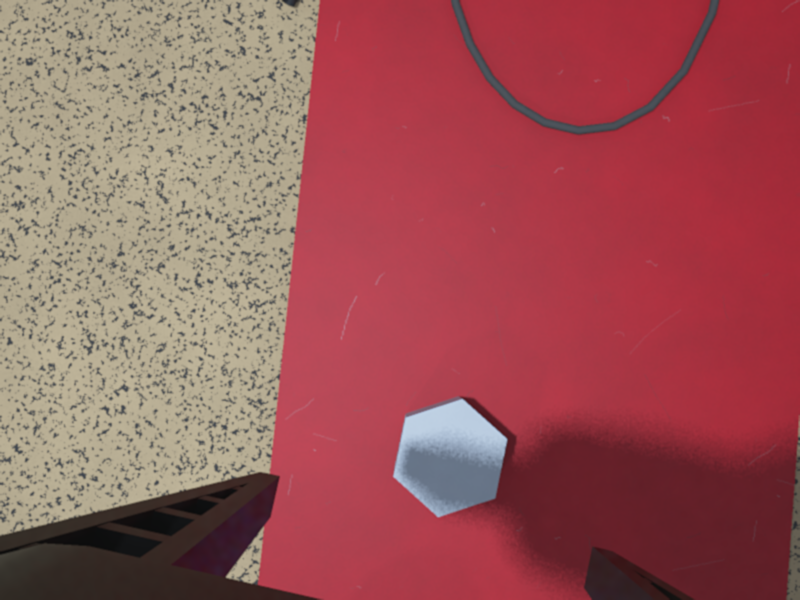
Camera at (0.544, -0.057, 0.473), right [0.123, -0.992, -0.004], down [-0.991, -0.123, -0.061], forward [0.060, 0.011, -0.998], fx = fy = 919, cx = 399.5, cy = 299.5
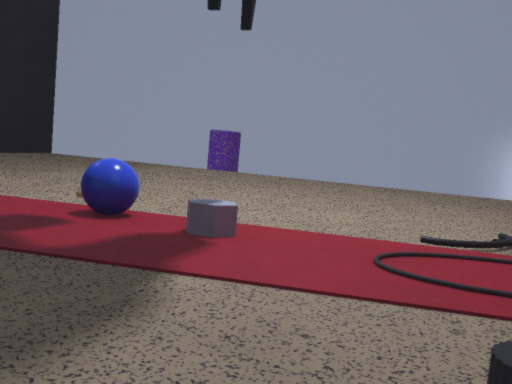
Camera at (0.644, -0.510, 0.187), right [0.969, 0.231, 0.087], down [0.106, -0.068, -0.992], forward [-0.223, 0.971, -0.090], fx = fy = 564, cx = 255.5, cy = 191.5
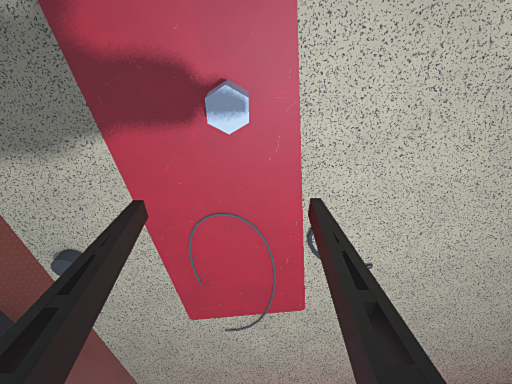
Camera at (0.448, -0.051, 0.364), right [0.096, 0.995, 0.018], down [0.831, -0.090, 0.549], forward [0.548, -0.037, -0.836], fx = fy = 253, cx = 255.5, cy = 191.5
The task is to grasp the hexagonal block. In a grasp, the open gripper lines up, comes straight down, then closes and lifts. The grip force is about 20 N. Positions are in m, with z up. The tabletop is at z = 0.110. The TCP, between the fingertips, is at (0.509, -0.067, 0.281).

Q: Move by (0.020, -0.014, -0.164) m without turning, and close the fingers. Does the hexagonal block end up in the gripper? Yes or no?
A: No

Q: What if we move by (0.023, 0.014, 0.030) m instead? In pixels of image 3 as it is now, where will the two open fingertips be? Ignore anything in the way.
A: (178, 308) and (363, 304)

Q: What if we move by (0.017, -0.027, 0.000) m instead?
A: (100, 244) and (248, 242)

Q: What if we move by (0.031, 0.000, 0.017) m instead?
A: (157, 292) and (315, 289)
